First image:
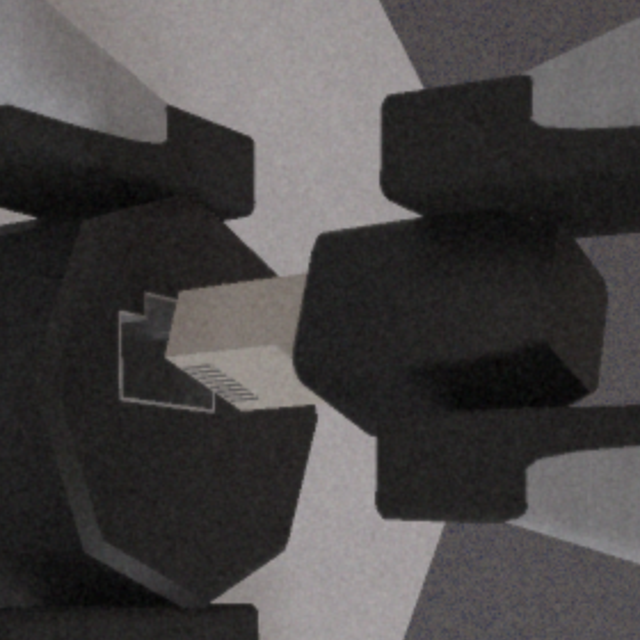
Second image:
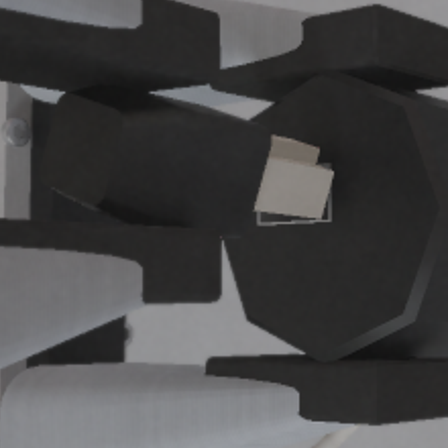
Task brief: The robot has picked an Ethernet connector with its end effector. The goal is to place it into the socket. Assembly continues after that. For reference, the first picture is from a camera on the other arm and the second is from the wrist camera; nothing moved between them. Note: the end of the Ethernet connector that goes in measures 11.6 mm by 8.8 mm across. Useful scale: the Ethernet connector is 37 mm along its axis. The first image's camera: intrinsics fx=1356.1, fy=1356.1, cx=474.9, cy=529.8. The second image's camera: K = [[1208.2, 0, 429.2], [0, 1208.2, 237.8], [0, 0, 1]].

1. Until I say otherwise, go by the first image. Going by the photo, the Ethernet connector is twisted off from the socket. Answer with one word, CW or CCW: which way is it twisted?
CW
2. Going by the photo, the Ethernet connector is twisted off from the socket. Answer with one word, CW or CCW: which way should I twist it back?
CCW
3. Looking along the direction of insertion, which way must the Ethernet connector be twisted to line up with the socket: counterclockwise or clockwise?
counterclockwise
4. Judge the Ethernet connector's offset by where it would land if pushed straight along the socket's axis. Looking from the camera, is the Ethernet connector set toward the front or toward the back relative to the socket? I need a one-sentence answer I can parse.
It is set toward the back.
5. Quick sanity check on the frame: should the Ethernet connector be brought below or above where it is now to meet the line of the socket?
Below
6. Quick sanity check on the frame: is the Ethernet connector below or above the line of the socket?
Above
